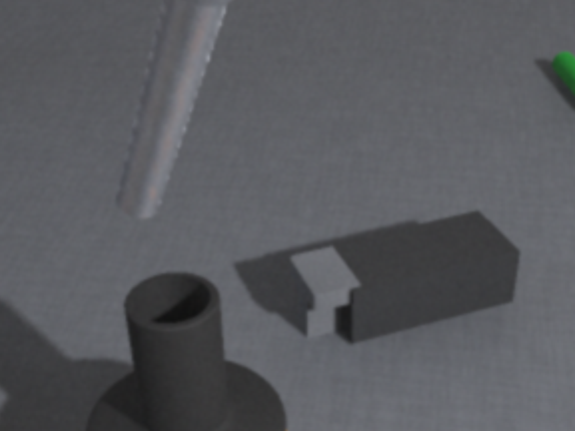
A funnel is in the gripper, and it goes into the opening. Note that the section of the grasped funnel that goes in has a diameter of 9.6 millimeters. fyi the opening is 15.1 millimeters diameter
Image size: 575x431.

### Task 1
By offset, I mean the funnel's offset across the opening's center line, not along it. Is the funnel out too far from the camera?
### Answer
No
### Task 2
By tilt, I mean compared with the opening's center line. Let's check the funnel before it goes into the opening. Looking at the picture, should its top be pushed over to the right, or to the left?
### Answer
Left
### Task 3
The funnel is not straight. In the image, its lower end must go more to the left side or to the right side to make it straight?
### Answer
right
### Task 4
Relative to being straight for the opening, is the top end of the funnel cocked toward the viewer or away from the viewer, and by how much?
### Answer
Toward the viewer, 6°
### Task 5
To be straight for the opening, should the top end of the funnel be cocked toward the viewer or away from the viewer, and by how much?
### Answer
Away from the viewer, 6°
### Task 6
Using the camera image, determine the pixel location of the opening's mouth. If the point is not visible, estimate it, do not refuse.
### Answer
x=171, y=299
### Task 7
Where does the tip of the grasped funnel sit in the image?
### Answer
x=136, y=204
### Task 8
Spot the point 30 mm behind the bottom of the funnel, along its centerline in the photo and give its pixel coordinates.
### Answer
x=179, y=55
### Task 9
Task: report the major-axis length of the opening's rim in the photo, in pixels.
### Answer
78 px
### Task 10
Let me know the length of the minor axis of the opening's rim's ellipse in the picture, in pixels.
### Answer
47 px
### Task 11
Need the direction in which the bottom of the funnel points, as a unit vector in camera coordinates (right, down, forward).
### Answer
[-0.30, 0.75, 0.59]
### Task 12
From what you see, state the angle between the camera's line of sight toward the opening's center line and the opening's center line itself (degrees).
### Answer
53°
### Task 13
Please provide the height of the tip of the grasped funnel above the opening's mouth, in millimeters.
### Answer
24 mm
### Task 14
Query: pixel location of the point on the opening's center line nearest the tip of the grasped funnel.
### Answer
x=159, y=191
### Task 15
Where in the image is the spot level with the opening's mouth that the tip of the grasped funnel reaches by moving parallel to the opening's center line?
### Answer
x=151, y=312
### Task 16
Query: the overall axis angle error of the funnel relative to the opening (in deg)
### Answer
20°
